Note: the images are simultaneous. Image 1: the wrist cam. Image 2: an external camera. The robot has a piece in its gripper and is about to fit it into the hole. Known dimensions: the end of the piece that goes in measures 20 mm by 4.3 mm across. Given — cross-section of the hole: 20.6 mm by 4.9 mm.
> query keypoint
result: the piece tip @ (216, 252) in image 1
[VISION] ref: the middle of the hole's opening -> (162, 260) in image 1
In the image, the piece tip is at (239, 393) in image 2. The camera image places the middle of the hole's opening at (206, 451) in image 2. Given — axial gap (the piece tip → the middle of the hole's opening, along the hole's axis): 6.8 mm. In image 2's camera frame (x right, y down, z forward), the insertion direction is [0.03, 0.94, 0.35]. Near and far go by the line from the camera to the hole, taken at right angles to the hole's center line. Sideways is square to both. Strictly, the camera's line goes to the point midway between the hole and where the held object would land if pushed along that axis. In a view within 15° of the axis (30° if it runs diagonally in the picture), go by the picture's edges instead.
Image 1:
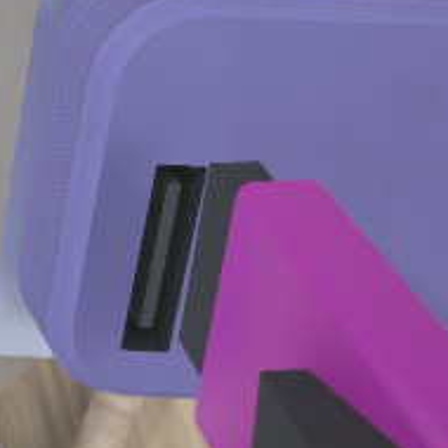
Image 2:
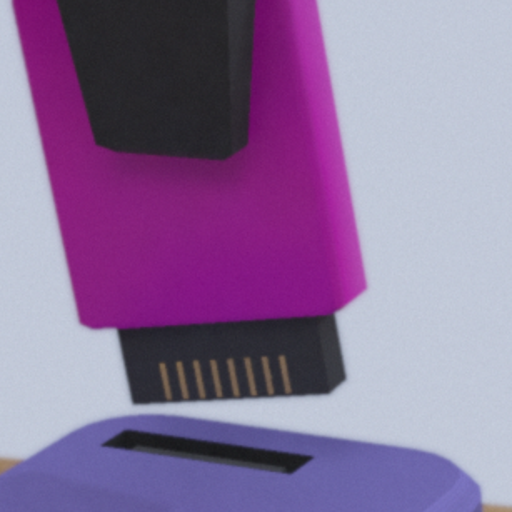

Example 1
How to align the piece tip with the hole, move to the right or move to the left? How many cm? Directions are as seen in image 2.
left, 0.33 cm
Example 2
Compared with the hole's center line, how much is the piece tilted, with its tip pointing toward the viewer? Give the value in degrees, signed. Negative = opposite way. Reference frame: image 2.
4
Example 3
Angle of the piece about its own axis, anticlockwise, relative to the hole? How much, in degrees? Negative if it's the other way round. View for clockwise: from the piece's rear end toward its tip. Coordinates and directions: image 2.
6
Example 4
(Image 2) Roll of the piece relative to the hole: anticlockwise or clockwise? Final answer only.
anticlockwise
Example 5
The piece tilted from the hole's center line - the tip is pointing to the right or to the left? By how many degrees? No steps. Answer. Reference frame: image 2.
right, 7°
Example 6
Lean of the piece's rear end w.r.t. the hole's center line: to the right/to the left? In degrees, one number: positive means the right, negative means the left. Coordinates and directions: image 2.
-7
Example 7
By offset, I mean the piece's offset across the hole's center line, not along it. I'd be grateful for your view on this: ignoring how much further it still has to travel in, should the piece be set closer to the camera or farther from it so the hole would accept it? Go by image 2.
farther
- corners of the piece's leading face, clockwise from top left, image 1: (208, 161), (258, 159), (223, 336), (177, 337)
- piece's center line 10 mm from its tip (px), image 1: (263, 322)
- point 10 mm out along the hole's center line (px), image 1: (205, 314)
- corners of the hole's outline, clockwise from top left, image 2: (98, 445), (125, 428), (316, 456), (291, 474)
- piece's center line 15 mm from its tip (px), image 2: (208, 235)
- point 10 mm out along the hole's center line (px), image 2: (199, 350)
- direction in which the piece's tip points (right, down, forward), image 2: [0.16, 0.94, 0.29]
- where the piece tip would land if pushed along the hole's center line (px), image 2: (243, 462)
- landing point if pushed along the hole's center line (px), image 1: (186, 218)
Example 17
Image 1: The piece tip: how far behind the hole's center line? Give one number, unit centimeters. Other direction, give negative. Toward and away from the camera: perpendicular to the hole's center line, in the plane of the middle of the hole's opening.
-0.24
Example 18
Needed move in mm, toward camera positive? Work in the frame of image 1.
-2.4 mm
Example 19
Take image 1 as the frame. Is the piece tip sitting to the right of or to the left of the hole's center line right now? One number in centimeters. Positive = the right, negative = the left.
0.43
